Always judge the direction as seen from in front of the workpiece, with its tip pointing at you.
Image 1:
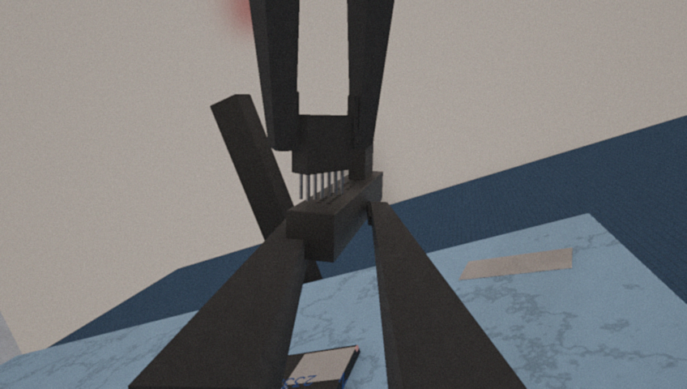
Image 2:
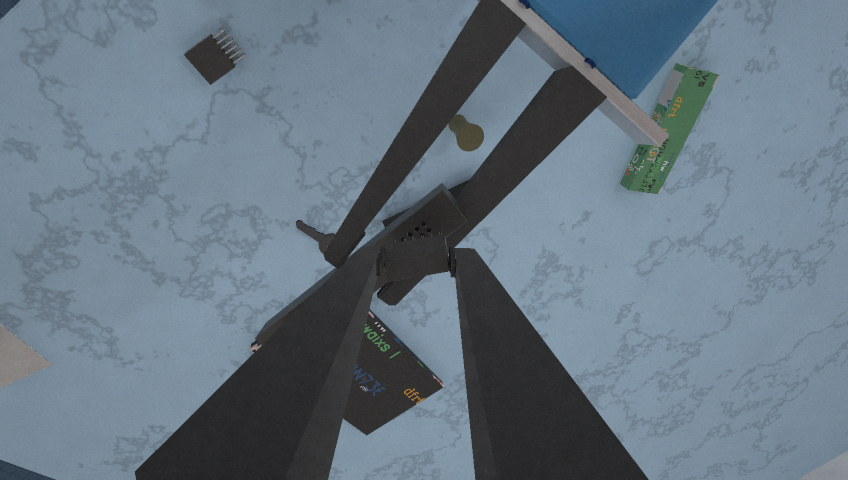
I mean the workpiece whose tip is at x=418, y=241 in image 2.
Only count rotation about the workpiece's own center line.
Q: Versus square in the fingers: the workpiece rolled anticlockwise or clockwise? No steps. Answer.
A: Clockwise
